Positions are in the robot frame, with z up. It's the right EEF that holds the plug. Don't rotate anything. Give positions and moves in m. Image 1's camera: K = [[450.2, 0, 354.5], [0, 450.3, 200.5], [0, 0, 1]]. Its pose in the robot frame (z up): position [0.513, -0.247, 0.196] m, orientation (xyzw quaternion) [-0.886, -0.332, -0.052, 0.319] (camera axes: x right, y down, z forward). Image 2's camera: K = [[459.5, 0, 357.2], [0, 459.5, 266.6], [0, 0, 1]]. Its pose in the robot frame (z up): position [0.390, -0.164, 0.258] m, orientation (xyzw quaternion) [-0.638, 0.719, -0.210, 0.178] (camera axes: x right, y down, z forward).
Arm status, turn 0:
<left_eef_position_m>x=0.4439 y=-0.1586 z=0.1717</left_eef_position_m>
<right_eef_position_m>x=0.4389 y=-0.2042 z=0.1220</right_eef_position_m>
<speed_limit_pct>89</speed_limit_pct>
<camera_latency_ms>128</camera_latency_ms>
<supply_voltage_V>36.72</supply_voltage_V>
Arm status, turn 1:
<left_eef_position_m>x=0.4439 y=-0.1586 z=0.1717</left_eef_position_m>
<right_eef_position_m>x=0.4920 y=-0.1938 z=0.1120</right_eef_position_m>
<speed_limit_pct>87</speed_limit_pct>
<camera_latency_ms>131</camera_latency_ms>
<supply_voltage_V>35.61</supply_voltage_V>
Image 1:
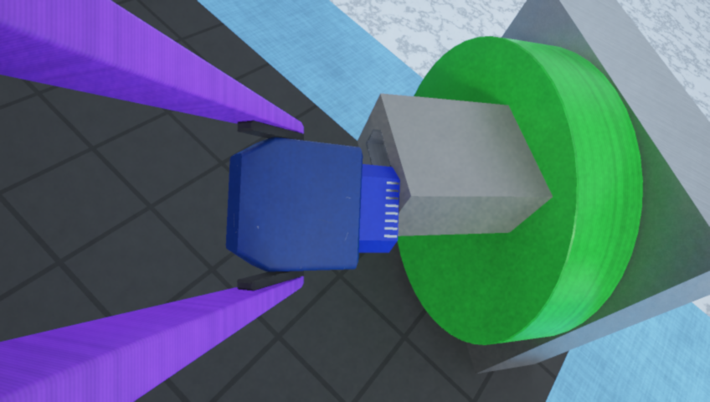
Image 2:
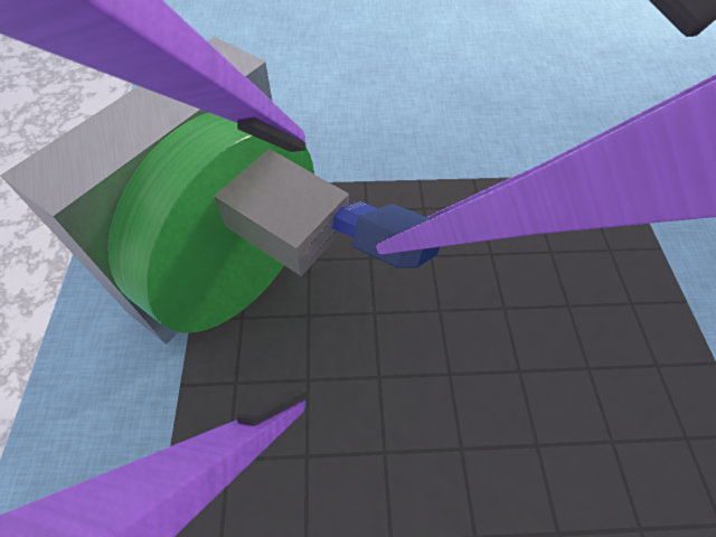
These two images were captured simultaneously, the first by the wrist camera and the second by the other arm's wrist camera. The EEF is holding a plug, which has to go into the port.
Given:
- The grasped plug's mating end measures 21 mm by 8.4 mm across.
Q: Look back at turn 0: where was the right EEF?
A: x=0.4389 y=-0.2042 z=0.1220
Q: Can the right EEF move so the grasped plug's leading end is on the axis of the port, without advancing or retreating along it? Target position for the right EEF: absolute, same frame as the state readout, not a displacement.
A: x=0.4817 y=-0.1842 z=0.1116
